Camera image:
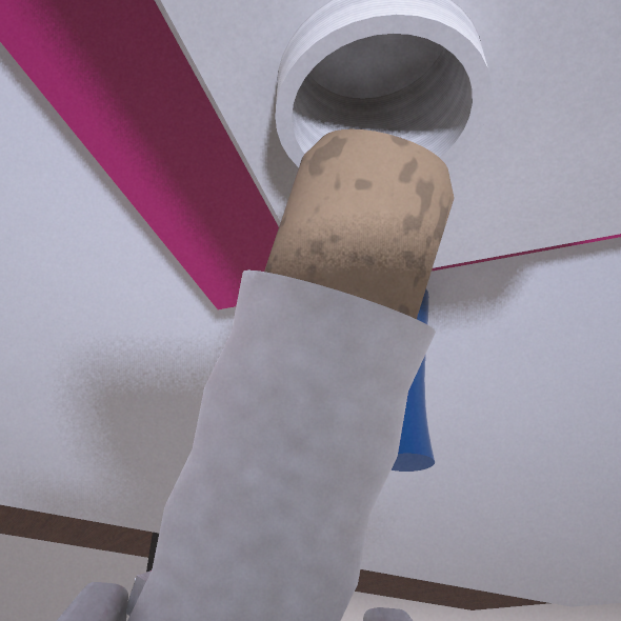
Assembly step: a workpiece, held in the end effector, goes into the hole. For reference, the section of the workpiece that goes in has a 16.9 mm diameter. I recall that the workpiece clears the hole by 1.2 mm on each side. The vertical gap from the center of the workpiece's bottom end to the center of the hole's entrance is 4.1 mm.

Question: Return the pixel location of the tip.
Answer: (382, 160)

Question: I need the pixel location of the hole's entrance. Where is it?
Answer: (379, 116)

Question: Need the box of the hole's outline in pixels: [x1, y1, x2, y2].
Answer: [292, 33, 472, 181]

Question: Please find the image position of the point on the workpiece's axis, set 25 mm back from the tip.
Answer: (312, 376)

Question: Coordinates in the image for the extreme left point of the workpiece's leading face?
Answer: (320, 147)

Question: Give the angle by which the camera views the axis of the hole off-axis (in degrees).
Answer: 38

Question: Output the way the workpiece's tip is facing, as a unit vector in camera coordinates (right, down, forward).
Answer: [0.32, -0.95, 0.06]

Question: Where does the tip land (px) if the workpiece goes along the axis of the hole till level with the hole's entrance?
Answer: (380, 135)

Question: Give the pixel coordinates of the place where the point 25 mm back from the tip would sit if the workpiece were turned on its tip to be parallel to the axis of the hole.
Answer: (401, 360)

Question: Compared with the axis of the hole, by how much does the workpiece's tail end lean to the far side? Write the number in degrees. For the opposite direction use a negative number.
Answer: 26

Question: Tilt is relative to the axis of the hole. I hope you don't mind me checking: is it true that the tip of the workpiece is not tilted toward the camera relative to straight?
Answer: No

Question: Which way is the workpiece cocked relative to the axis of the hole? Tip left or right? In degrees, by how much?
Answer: 22° right

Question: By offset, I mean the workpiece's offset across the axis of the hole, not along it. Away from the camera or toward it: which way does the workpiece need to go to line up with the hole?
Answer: toward

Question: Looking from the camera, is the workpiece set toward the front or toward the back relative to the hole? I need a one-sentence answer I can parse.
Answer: It is set toward the back.
